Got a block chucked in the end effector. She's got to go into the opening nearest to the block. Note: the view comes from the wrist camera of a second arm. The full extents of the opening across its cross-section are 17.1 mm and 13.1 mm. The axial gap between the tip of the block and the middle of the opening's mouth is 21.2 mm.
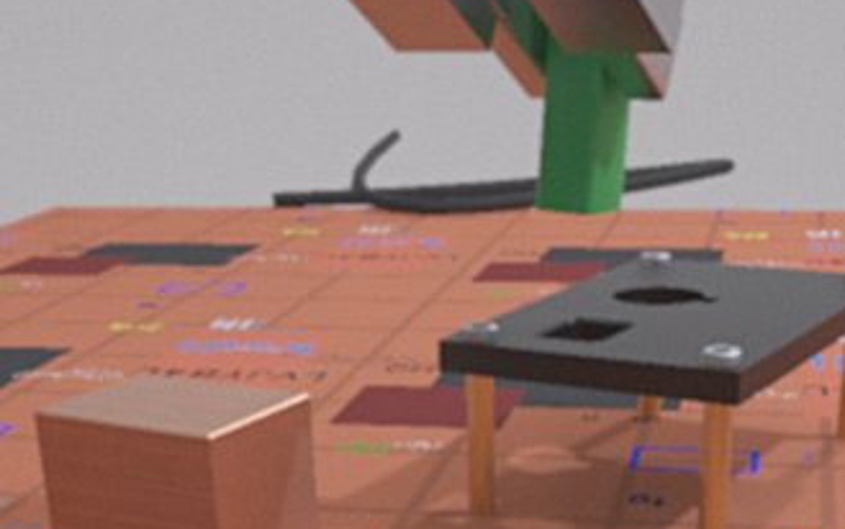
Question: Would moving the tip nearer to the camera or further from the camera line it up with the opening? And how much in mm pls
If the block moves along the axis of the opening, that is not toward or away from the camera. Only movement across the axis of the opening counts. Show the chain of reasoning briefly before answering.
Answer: Tip at [578, 210], opening at [584, 329]
Gap along the axis ≈ 21.2 mm
Pushed straight in, it lands at [576, 333]
Its miss has a component of 3.4 px nearer to the camera
Scale that way ≈ 1.21 px/mm
Offset = 3.4 / 1.21 = 2.8 mm
=> 2.8 mm further
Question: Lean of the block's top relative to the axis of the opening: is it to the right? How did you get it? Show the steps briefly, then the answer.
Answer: Tip at [578, 210]
20 mm back along its center line: [588, 85]
If it were straight, that would be at [580, 85]
The difference has a component of 8.8 px to the right
At about 5.93 px/mm, that's 8.8 / 5.93 = 1.5 mm
Its top leans asin(1.5 / 20) = 4° that way, so its tip points to the left
=> yes
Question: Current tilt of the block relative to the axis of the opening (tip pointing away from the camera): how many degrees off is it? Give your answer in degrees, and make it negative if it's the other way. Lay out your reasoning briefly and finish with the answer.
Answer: If it were straight, the block would be seen about 82° from end-on
It's seen about 84° from end-on
Its top leans 84 - 82 = 2° further from the camera, so its tip points nearer to the camera
=> -2
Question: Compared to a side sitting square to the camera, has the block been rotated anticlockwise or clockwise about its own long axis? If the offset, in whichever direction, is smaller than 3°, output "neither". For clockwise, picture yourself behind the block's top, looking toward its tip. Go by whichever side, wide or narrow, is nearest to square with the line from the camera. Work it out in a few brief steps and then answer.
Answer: Across its tip, its midline runs from [551, 206] to [606, 213]
Square to the camera, that would run from [548, 208] to [608, 212]
So it's rolled about 24° clockwise
=> clockwise
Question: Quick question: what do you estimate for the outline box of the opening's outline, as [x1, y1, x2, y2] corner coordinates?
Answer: [531, 317, 636, 342]
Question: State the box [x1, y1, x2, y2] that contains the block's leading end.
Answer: [532, 204, 622, 216]
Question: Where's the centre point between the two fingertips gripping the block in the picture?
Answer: [607, 63]
